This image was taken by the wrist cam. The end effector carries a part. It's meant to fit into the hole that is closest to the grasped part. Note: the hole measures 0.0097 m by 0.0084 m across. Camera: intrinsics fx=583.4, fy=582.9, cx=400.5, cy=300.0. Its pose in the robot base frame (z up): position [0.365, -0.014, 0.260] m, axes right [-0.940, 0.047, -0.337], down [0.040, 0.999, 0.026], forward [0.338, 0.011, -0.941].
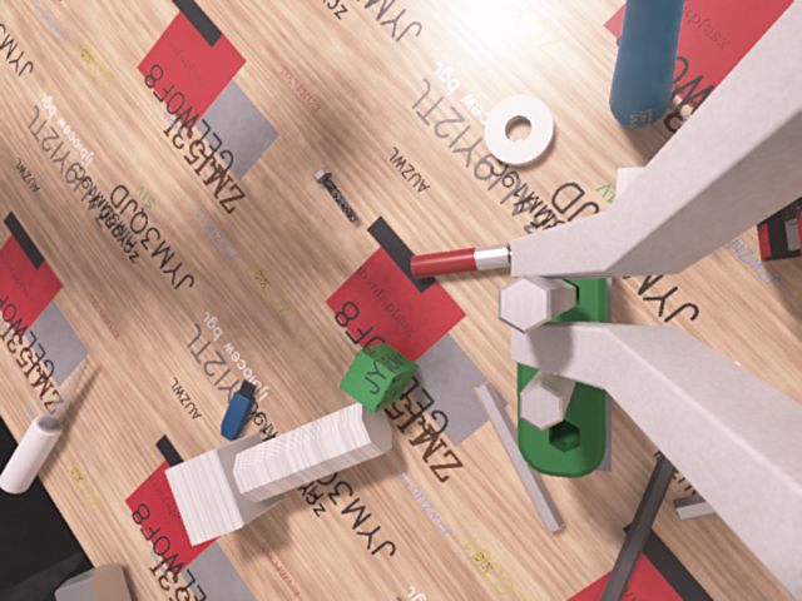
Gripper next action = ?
It's lined up and straight, so push it straight in.

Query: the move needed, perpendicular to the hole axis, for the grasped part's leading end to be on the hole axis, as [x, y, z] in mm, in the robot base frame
[0.0, 0.1, 0.0]

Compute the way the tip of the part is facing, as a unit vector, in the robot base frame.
[0.00, 0.00, -1.00]

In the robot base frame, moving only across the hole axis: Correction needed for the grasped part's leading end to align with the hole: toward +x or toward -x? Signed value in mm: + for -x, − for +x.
0.0

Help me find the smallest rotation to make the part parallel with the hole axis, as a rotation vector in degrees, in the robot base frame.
[0, 0, 0]

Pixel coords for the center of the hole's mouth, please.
[563, 295]

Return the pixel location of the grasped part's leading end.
[560, 296]

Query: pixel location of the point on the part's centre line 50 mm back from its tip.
[538, 301]

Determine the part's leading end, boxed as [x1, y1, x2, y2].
[547, 282, 573, 310]

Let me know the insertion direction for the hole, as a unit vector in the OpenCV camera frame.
[0.34, -0.03, 0.94]

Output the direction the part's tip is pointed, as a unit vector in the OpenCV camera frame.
[0.34, -0.03, 0.94]

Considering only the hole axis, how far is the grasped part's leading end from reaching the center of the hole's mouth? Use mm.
Hard to tell from nearly end-on: roughly 0 to 17 mm. A look from the side would settle it.

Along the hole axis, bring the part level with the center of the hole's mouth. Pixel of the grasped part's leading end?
[563, 295]

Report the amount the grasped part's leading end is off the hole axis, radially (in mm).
0.1 mm
